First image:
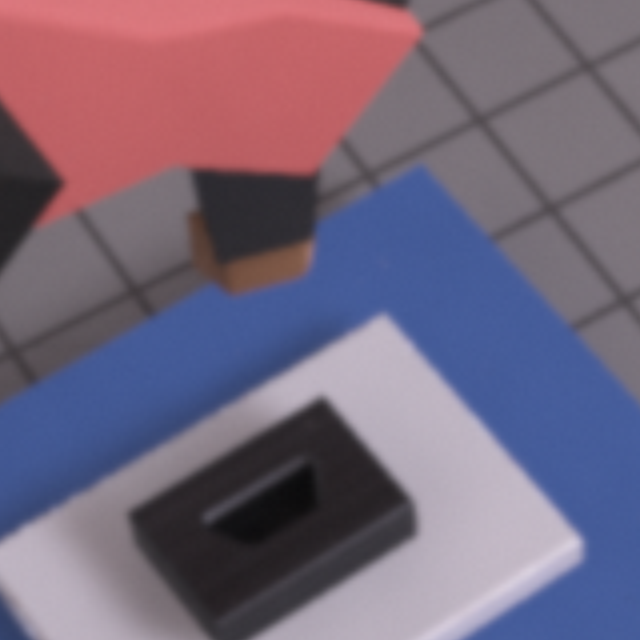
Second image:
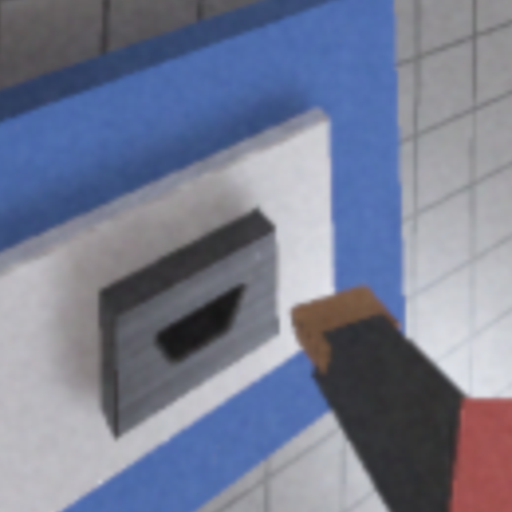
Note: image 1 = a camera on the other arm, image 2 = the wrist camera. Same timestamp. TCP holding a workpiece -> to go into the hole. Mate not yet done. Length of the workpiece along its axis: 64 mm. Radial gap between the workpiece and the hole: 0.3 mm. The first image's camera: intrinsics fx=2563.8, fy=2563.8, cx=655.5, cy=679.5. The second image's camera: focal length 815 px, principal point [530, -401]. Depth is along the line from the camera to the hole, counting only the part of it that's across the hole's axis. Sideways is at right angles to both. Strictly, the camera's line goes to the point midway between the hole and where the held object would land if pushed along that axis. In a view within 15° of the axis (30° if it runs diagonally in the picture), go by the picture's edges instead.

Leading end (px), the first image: [261, 268]
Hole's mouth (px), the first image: [271, 505]
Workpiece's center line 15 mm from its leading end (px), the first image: [254, 186]
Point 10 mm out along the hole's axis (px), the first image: [263, 458]
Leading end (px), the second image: [324, 313]
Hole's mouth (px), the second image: [202, 327]
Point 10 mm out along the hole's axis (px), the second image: [226, 364]
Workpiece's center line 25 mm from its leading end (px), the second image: [421, 438]
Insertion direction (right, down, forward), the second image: [-0.68, 0.08, 0.73]
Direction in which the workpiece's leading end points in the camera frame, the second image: [-0.68, 0.00, 0.73]
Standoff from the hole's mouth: 26 mm
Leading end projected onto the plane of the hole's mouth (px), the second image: [251, 230]
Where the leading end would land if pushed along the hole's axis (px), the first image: [280, 400]
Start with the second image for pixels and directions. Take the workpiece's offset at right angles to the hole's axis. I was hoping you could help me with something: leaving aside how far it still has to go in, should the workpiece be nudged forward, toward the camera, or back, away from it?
back
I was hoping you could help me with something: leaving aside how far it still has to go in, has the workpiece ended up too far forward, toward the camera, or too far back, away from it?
forward
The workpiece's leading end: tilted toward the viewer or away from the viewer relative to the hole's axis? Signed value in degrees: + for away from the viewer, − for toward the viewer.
-3.9
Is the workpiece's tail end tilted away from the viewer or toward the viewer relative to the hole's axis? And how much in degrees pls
Away, 3.9°
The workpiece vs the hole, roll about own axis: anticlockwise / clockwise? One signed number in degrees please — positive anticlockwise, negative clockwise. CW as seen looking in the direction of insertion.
-16.7
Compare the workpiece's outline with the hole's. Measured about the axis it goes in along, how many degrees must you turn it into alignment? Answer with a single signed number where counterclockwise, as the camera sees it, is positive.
+16.7 degrees
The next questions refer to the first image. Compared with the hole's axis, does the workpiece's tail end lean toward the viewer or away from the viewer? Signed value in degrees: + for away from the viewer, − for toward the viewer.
-3.9
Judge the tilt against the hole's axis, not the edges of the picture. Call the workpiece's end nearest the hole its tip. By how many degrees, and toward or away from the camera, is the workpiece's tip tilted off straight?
3.9 degrees, away from the camera.
